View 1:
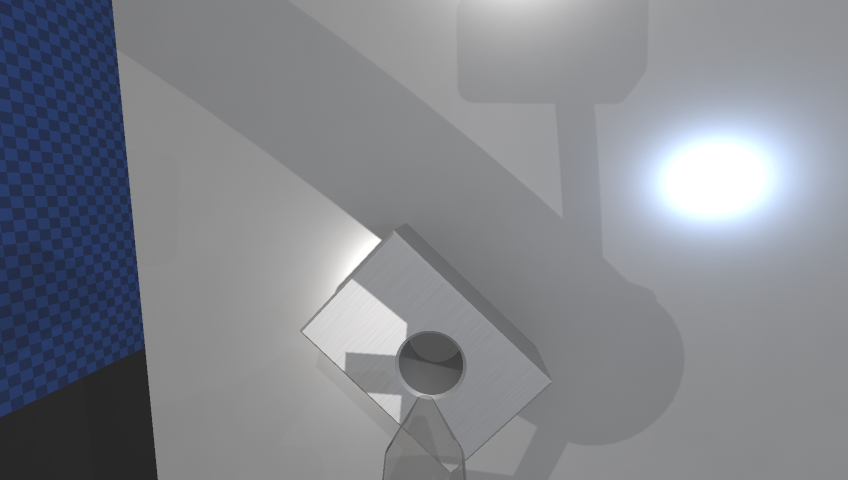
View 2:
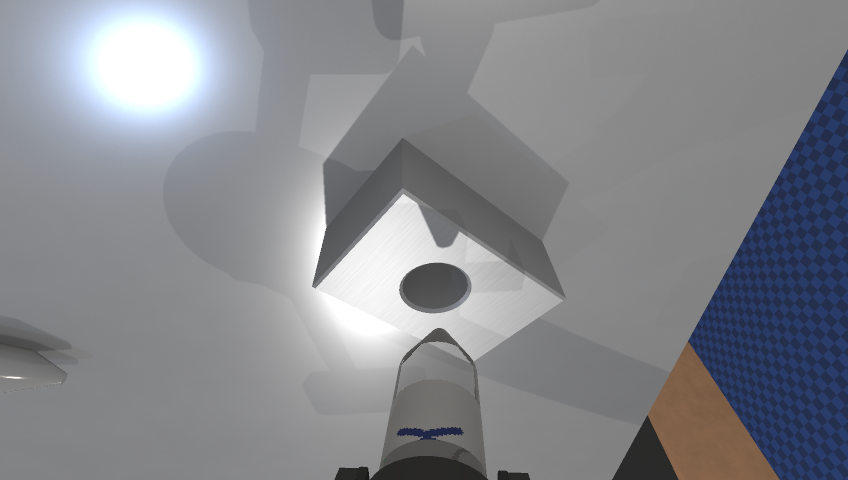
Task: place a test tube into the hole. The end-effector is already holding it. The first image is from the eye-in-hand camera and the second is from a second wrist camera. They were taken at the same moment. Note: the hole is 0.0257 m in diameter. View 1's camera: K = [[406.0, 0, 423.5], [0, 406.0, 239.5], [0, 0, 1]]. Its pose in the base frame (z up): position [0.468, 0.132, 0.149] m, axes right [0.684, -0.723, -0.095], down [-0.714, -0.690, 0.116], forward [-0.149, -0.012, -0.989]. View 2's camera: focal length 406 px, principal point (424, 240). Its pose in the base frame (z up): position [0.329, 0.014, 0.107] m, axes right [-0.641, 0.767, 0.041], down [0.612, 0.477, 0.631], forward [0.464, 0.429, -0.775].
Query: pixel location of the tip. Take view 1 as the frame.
(424, 401)
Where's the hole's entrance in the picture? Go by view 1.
(430, 365)
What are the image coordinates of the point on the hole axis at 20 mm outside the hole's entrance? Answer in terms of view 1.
(425, 390)
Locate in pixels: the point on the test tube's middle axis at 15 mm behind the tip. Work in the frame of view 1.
(424, 440)
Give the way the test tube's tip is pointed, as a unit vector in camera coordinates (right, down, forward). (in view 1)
[0.01, -0.44, 0.90]
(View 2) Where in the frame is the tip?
(439, 335)
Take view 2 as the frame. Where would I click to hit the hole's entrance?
(435, 289)
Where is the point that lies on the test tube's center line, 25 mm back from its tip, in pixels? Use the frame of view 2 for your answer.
(437, 384)
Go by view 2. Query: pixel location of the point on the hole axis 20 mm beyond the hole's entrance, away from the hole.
(439, 330)
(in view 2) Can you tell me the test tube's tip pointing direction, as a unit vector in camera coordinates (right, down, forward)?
[0.06, -0.34, 0.94]
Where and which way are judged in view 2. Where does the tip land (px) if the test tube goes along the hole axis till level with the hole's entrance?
(435, 285)
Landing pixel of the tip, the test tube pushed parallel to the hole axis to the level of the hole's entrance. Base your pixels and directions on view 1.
(430, 370)
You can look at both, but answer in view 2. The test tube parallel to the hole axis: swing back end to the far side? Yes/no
yes
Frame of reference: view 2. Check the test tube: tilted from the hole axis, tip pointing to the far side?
yes
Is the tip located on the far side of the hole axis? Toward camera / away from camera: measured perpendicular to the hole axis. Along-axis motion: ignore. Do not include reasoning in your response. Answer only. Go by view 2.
no
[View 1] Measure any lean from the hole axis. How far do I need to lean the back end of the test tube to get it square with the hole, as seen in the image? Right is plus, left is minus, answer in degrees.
-8°
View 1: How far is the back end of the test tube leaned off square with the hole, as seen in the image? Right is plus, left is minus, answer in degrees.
8°
